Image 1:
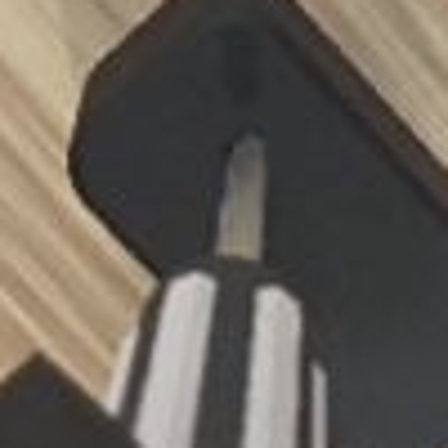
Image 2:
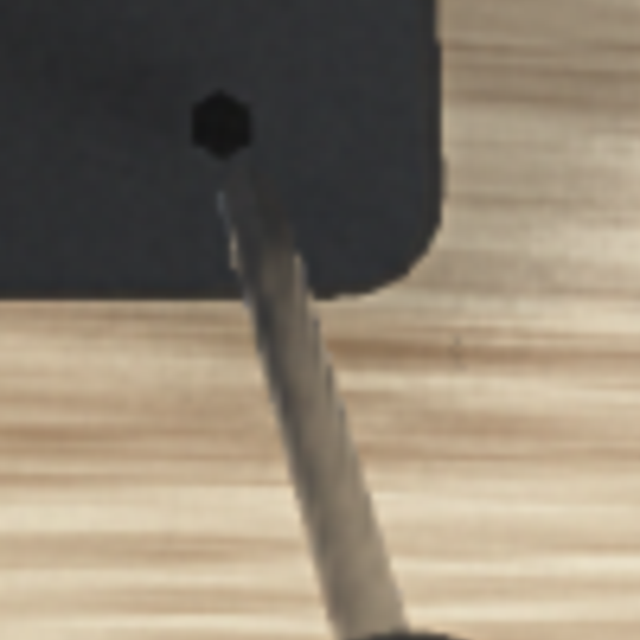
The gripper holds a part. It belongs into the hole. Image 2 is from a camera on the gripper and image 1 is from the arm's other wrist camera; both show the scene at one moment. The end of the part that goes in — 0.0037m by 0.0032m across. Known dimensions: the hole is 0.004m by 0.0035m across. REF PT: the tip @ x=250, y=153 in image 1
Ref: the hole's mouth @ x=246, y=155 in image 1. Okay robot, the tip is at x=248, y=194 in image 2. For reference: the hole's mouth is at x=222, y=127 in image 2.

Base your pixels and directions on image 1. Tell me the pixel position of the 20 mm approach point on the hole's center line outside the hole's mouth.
x=247, y=211
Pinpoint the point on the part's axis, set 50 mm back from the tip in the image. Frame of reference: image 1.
x=232, y=291
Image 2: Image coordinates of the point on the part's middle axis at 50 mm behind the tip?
x=365, y=614
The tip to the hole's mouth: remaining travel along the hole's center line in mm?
6.0 mm
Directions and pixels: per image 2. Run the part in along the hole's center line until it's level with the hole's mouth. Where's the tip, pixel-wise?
x=242, y=153
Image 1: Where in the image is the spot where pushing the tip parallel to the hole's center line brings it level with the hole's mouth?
x=250, y=137
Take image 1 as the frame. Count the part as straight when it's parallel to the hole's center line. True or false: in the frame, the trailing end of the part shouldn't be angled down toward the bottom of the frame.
False
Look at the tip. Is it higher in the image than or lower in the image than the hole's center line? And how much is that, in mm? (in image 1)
higher, 1.8 mm
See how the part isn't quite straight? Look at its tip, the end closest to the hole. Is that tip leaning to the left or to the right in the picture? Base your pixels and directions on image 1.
Right
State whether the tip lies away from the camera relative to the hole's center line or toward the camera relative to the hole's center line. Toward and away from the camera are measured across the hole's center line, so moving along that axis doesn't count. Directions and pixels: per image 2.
away
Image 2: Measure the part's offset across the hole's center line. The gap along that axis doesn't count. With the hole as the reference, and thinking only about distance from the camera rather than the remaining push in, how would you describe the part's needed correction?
Closer to the camera
